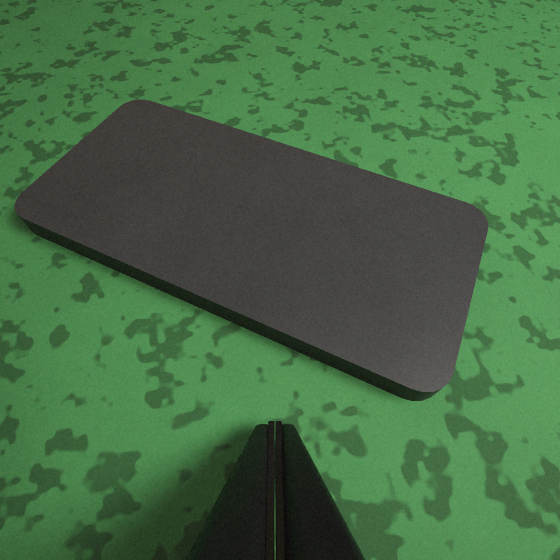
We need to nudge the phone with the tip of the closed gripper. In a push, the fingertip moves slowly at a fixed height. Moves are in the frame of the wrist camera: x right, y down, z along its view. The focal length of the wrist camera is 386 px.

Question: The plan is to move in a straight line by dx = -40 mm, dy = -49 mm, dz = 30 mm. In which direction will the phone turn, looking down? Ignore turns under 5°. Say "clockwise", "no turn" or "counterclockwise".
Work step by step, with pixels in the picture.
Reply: The push goes from (275, 437) to (158, 255).
In the picture, it goes mostly up.
The center of mass is at (250, 218).
The push's line passes left of the center of mass.
Pushing up, left of the center of mass, turns it clockwise.
Answer: clockwise
